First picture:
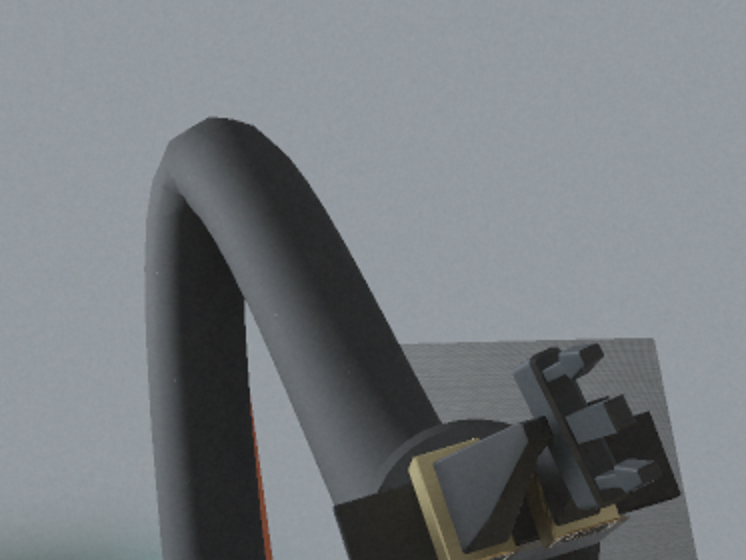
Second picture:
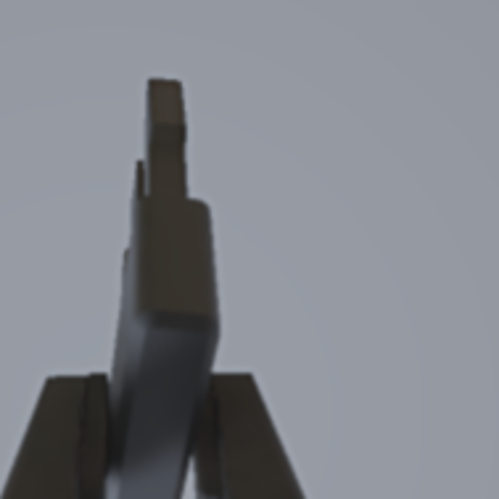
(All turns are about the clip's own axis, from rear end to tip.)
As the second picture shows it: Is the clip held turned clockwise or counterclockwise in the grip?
clockwise
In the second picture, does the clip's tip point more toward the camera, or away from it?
away
